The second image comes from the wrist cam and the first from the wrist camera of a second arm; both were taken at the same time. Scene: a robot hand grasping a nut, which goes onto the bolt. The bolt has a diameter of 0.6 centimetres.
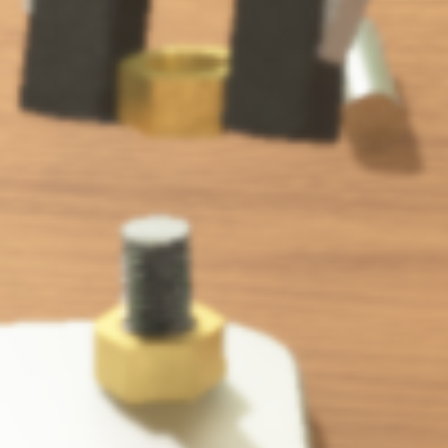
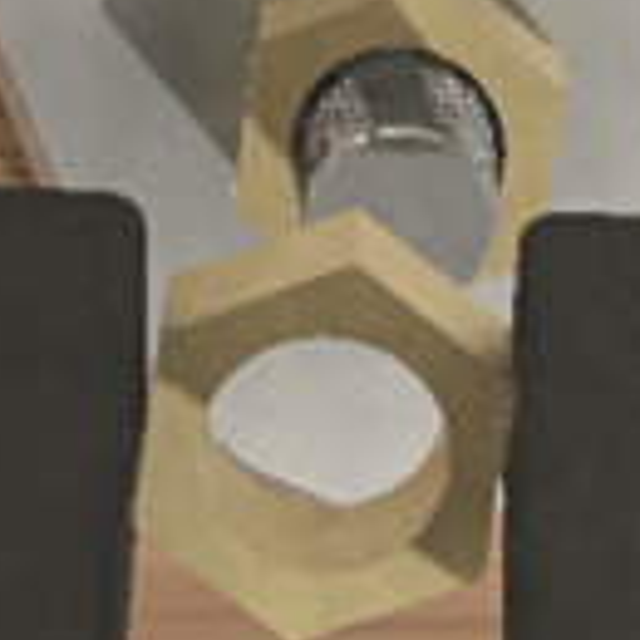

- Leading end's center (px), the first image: [186, 123]
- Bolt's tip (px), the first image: [155, 229]
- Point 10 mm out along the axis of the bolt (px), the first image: [151, 111]
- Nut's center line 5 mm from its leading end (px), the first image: [185, 63]
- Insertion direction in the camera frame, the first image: [0.02, 0.98, 0.19]
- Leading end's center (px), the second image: [325, 392]
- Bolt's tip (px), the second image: [399, 224]
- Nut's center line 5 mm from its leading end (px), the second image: [324, 456]
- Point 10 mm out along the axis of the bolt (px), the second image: [401, 324]
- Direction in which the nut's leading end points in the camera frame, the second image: [-0.03, -0.42, 0.91]
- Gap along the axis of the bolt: 0.8 cm
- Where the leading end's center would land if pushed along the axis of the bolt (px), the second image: [328, 305]
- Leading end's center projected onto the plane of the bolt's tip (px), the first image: [189, 221]

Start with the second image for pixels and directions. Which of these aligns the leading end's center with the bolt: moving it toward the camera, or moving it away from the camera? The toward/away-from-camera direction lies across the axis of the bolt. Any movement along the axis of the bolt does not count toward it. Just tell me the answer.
Toward

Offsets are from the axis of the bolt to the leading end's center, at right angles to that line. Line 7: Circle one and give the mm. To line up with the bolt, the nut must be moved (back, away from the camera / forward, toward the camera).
Forward, toward the camera, 2 mm

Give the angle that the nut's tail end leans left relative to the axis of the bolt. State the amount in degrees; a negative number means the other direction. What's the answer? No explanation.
0
